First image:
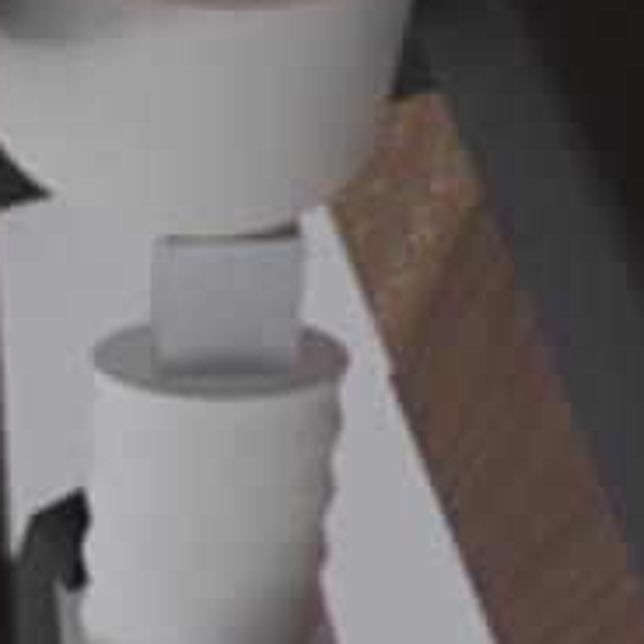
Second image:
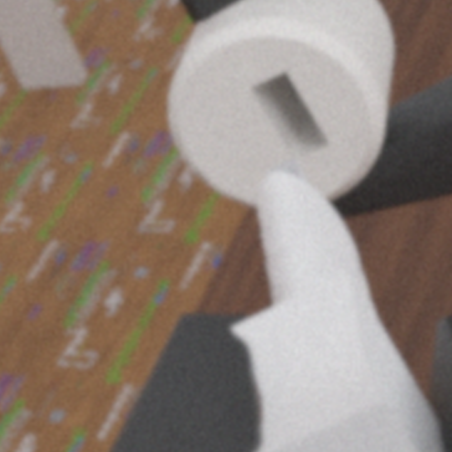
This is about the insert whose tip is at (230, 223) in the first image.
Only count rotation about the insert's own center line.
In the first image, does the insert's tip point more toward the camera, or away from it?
toward
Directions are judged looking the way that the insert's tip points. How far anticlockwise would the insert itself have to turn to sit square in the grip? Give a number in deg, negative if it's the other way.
-30.6
